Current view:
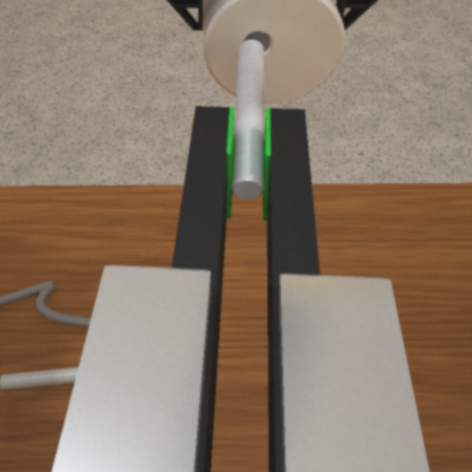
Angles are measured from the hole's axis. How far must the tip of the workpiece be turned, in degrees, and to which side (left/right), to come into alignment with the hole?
5.5 degrees, left

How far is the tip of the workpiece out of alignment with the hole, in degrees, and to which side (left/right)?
5.5 degrees, right

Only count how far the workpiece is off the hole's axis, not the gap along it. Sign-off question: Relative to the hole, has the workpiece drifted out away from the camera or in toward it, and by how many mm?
Out away from the camera, 1.1 mm

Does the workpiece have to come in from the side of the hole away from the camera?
Yes

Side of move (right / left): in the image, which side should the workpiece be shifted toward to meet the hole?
Right

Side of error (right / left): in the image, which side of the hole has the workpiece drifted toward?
Left

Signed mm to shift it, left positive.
-2.1 mm
